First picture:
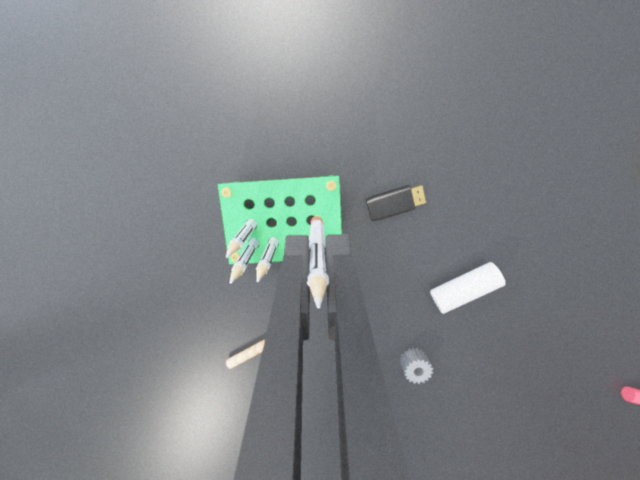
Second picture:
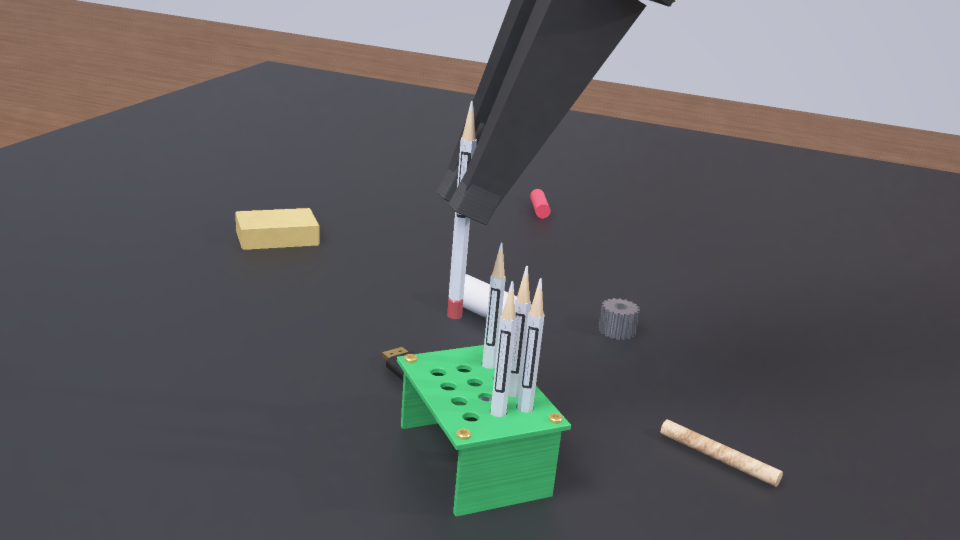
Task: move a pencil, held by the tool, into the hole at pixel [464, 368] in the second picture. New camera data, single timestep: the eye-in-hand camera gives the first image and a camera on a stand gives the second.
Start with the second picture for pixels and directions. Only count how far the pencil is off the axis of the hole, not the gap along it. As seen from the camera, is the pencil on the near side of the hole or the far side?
far
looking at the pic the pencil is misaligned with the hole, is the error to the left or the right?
to the left
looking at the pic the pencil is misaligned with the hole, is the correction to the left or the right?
to the right
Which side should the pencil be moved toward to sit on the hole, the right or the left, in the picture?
right
